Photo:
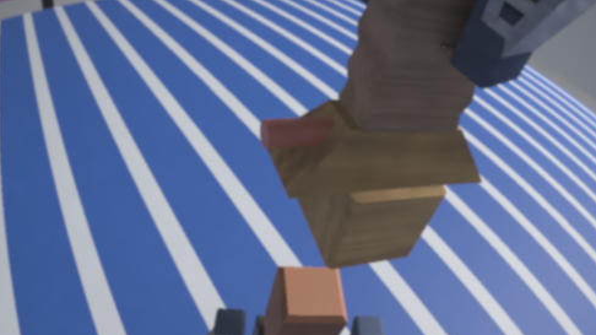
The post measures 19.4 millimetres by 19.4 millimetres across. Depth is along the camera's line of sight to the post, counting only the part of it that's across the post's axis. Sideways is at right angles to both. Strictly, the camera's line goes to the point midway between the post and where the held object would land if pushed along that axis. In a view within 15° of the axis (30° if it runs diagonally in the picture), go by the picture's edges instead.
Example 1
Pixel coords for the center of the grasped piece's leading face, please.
(352, 226)

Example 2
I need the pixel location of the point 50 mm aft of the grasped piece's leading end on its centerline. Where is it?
(423, 50)

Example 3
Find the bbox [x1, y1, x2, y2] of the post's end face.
[284, 267, 343, 315]

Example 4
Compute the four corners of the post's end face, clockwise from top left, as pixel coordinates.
(284, 267), (335, 269), (343, 315), (288, 314)

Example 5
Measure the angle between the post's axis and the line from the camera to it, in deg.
35°

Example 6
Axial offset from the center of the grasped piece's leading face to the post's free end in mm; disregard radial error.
26 mm

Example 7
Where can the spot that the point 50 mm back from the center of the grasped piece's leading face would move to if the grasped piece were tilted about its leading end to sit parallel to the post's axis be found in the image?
(423, 50)

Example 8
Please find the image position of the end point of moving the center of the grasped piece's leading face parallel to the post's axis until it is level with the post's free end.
(327, 281)

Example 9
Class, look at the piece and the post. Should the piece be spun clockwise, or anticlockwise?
clockwise

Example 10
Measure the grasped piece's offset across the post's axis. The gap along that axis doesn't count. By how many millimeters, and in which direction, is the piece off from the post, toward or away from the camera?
5 mm away from the camera

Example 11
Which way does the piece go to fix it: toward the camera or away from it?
Toward the camera, 5 mm.
